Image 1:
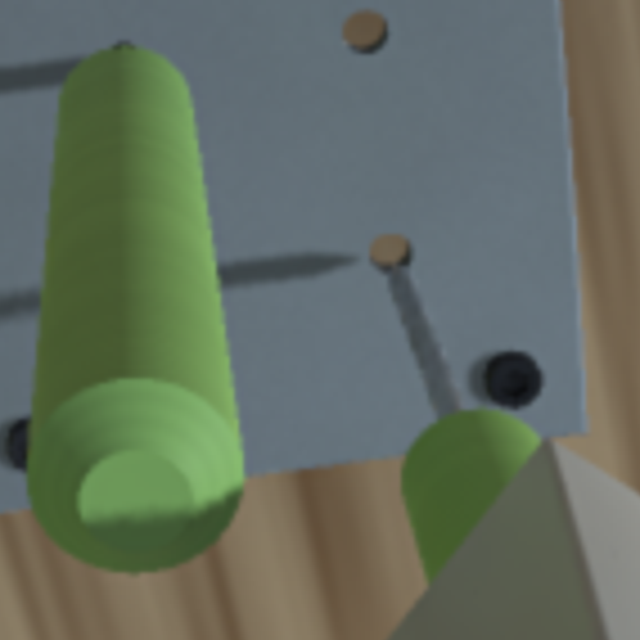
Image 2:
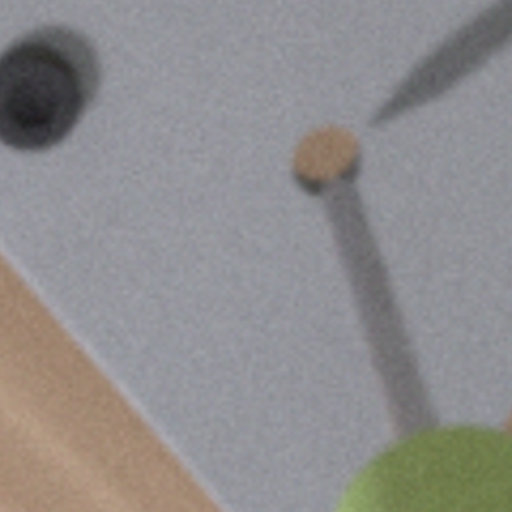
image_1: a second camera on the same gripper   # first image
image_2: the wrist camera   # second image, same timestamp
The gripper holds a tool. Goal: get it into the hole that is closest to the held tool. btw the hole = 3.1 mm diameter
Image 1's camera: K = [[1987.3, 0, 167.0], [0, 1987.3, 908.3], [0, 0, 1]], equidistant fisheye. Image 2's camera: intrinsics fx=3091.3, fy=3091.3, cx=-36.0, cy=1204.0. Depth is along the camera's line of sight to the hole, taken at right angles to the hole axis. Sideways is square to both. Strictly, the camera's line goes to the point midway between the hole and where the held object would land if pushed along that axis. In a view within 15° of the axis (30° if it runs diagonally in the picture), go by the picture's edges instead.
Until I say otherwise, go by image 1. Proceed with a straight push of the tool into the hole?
Yes. It's lined up and straight, so guide it straight in.
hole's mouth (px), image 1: (390, 254)
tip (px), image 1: (394, 265)
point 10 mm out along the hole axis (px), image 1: (409, 304)
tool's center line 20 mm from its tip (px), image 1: (437, 376)
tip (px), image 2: (331, 178)
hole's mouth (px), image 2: (327, 162)
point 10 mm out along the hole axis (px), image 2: (356, 249)
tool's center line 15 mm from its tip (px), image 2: (377, 316)
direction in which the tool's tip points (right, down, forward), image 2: [-0.02, -0.62, 0.78]
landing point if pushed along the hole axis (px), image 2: (326, 160)
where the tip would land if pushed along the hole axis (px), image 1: (391, 255)
